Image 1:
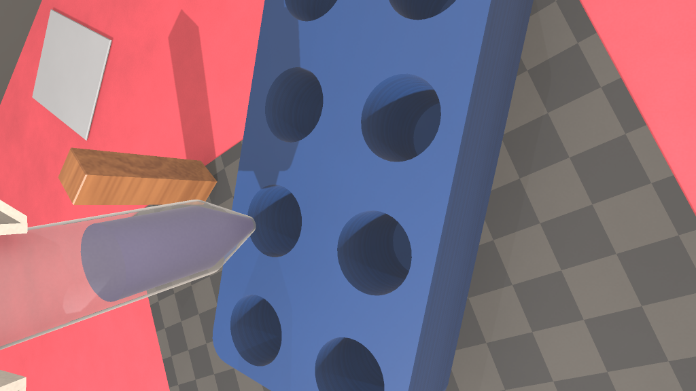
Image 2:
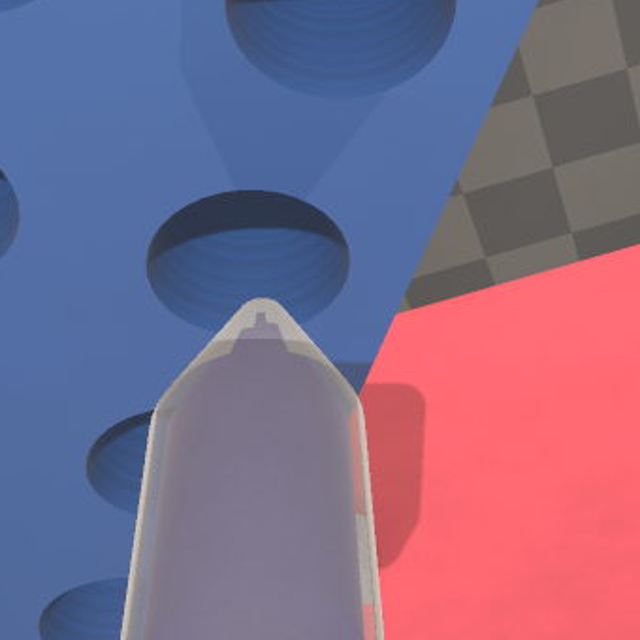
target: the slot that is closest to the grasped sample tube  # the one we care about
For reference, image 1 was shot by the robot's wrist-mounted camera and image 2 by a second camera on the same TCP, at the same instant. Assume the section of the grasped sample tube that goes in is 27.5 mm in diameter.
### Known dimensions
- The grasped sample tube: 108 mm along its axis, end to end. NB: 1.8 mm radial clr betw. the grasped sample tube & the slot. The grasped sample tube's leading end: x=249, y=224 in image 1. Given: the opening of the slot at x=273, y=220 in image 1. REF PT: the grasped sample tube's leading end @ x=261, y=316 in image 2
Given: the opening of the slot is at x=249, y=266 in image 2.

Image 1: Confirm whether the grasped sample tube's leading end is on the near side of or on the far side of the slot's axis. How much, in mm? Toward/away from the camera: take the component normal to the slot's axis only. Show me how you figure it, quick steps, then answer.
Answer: Image 1: tip at x=249, y=224, slot at x=273, y=220
Image 2: tip at x=261, y=316, slot at x=249, y=266
Let g be the gap along the axis, d the offset away from image 1's camera, and s the offset downward in image 1
s ≈ 1.0 mm
In image 1 it looks 9.6 mm out along the axis: 0.67 g + 0.74 d = 9.6
In image 2 it looks 1.9 mm across the axis (right is positive): 1.0 d - 0.05 s = 1.9
Solving: g = 12.2 mm, d = 2.0 mm
So: far side, 2.0 mm
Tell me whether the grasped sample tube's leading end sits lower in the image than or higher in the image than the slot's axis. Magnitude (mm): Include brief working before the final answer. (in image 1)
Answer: Tip at x=249, y=224, slot at x=273, y=220
Gap along the axis ≈ 12.0 mm
Pushed straight in, it lands at x=270, y=223
Its miss has a component of 2.3 px toward the bottom of the picture
Scale that way ≈ 2.33 px/mm
Offset = 2.3 / 2.33 = 1.0 mm
So: lower, 1.0 mm
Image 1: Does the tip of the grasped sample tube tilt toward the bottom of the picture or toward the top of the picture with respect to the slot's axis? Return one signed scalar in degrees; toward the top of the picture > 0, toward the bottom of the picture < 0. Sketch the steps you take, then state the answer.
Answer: Tip at x=249, y=224
50 mm back along its center line: x=134, y=254
If it were straight, that would be at x=131, y=231
The difference has a component of 23.6 px toward the bottom of the picture
At about 3.24 px/mm, that's 23.6 / 3.24 = 7.3 mm
Its tail end leans asin(7.3 / 50) = 8° that way, so its tip points toward the top of the picture
So: 8
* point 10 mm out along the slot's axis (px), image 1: x=256, y=221
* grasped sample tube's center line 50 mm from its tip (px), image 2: x=255, y=589
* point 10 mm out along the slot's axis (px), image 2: x=248, y=312
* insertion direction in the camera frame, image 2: [-0.17, -0.59, 0.79]
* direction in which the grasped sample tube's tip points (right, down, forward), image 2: [-0.19, -0.46, 0.87]
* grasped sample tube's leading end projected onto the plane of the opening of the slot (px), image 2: x=262, y=261
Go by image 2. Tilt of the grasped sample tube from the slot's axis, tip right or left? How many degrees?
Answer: 0 degrees
